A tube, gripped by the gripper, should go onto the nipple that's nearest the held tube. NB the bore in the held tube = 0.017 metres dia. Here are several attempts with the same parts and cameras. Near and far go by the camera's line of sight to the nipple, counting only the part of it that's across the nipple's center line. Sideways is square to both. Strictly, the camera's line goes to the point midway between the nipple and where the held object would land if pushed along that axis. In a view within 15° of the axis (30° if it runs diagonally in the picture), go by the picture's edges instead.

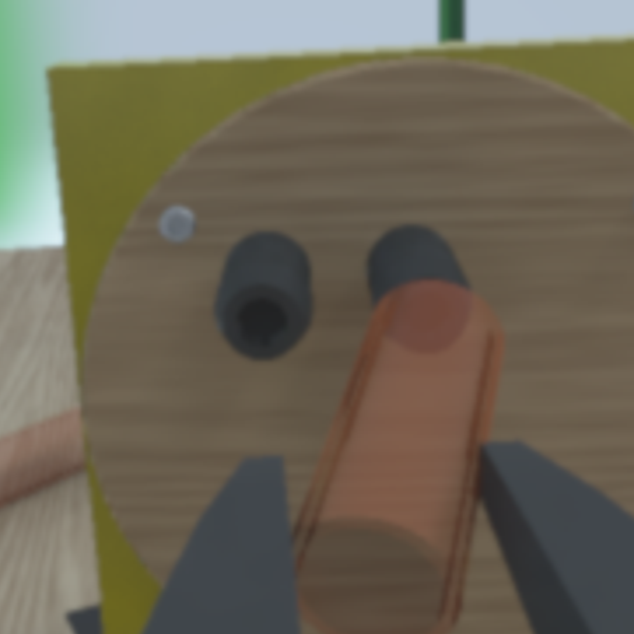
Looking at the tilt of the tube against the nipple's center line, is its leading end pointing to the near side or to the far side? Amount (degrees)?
near side, 9 degrees
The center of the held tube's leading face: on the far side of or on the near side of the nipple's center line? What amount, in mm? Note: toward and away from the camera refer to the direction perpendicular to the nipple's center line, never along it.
near side, 0.1 mm

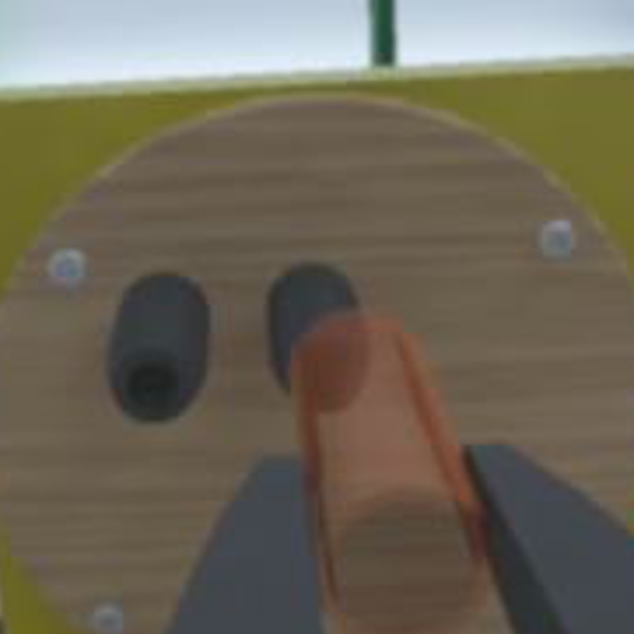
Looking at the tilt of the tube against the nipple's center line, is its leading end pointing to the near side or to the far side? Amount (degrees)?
0 degrees
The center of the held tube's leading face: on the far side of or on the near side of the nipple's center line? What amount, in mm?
near side, 1.5 mm

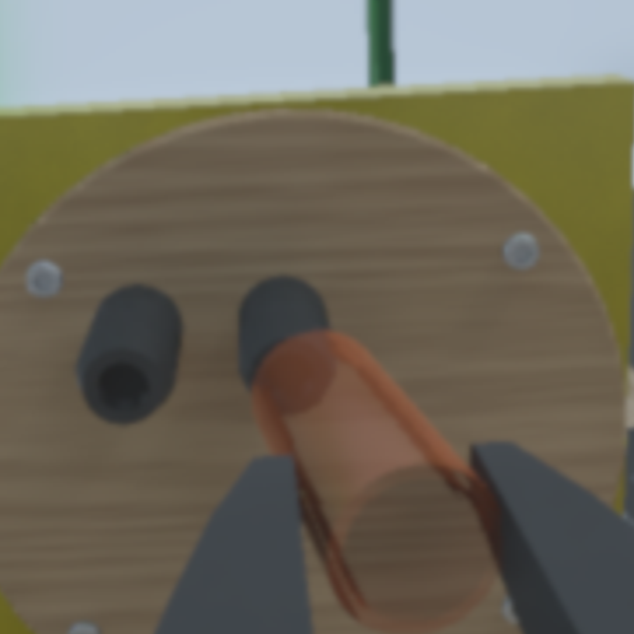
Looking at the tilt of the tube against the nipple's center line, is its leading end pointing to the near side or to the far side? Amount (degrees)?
far side, 1 degree
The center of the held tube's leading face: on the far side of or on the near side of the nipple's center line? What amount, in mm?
far side, 0.6 mm

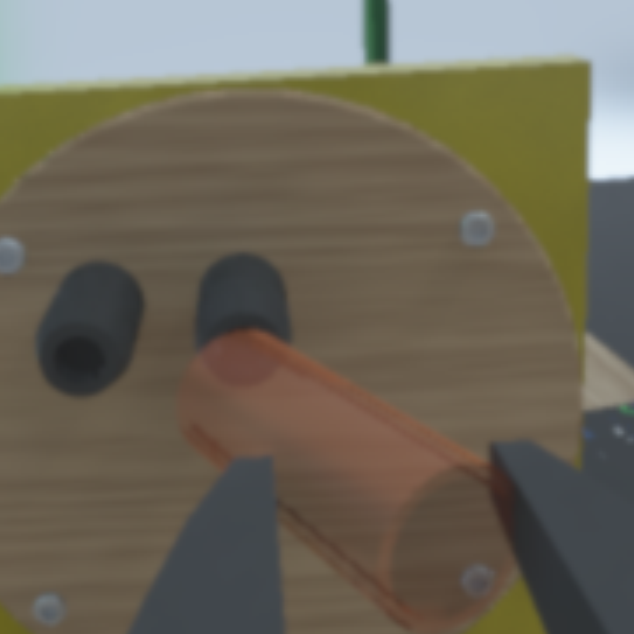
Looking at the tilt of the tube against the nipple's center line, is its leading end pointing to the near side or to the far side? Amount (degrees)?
far side, 1 degree
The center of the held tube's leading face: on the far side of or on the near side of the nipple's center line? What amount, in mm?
far side, 1.4 mm
